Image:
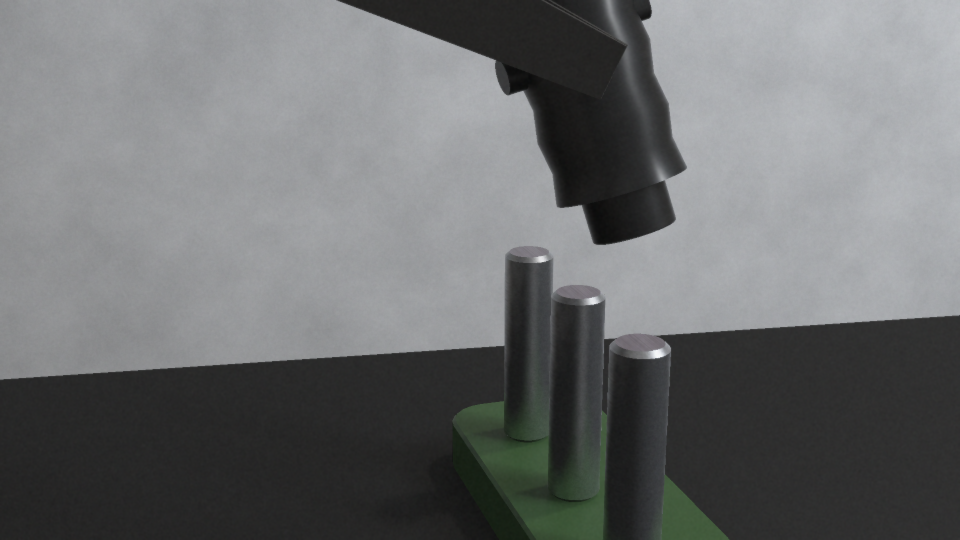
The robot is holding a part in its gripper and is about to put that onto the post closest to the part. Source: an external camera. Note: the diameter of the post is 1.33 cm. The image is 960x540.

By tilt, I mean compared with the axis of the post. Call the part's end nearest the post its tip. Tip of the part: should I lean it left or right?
Left.

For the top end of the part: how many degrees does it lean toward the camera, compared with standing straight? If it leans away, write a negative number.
-6.2°

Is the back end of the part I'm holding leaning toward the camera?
No.

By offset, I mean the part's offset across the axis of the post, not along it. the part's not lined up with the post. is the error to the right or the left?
to the left

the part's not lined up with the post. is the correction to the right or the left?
to the right

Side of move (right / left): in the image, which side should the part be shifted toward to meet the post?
Right
